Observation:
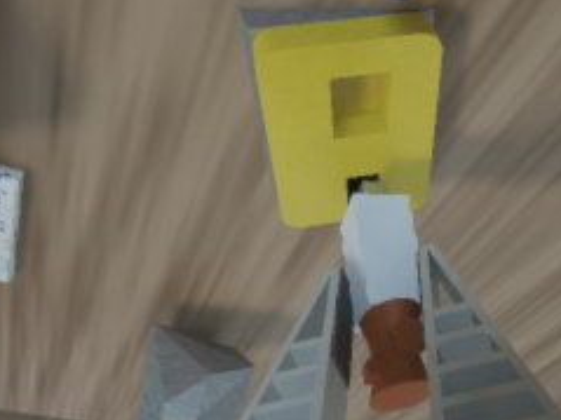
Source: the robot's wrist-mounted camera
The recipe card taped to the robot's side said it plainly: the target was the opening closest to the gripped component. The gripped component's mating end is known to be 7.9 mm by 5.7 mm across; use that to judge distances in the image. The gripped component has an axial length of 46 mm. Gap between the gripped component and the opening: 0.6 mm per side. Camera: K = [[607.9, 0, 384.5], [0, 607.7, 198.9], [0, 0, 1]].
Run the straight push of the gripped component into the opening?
No. Tilt the gripped component's rear end 4.9 deg right and 6.2 deg towards the camera, pivoting on its tip. Turn it 12.5 deg counterclockwise, as seen from its rear end. Move the gripped component 1.6 mm left. Then slide it straight in.
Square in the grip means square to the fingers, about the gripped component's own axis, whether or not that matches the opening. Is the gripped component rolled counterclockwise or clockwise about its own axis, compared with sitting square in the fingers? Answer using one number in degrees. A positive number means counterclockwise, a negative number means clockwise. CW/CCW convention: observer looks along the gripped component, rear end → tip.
-30.2
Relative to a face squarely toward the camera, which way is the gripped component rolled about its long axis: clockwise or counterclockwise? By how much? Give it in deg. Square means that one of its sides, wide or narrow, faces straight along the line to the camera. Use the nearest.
18.2 deg clockwise
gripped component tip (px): [370, 191]
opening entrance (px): [362, 190]
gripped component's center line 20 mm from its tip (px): [382, 270]
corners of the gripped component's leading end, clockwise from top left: [361, 180], [386, 181], [378, 201], [354, 200]
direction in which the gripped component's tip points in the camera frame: [-0.14, -0.83, 0.55]
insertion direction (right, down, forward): [-0.21, -0.74, 0.63]
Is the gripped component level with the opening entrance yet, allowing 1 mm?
yes
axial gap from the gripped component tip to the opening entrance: 0.8 mm
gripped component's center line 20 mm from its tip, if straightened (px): [389, 263]
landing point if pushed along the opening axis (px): [369, 188]
